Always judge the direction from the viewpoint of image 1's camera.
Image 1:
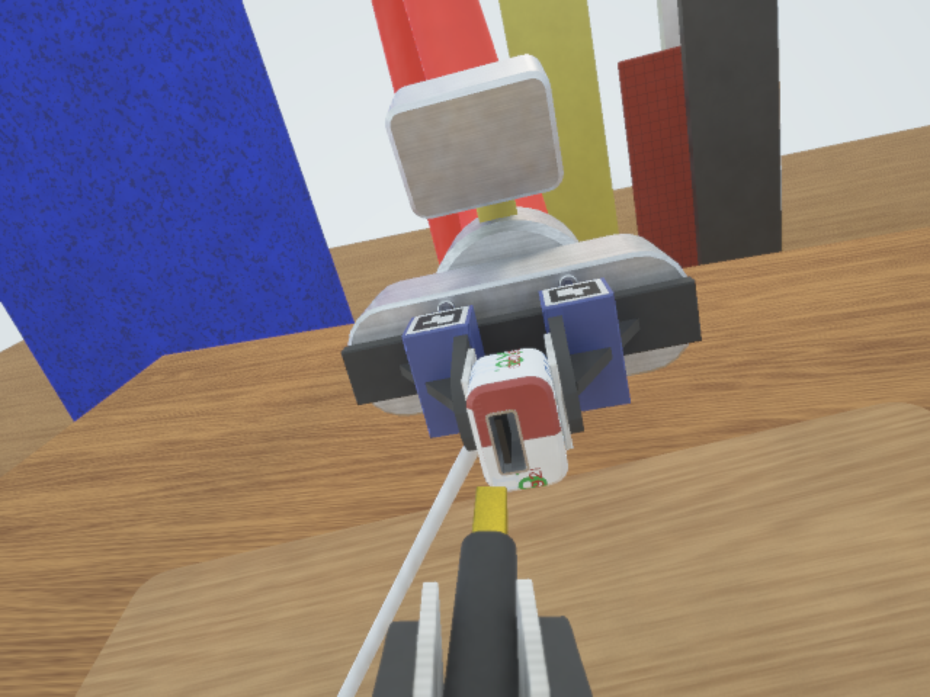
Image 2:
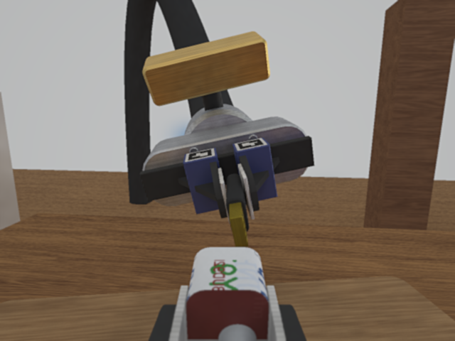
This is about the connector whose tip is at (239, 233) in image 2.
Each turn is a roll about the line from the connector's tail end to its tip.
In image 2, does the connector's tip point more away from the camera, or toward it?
toward
